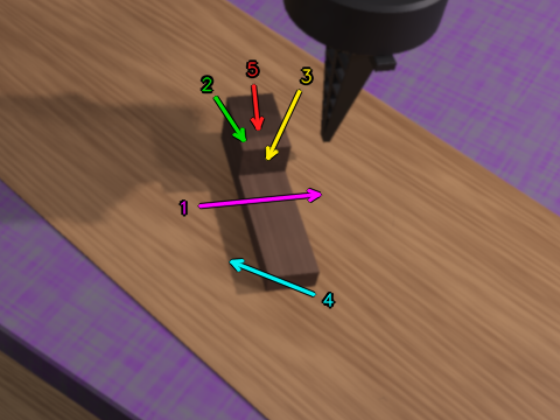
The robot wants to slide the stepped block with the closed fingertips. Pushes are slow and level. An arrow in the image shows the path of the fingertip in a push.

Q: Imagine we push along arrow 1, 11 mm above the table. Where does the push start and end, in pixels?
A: From (200, 206) to (318, 194)

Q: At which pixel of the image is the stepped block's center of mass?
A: (262, 175)

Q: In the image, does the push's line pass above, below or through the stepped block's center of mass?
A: Below it

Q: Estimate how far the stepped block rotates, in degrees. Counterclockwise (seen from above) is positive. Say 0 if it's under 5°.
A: 45
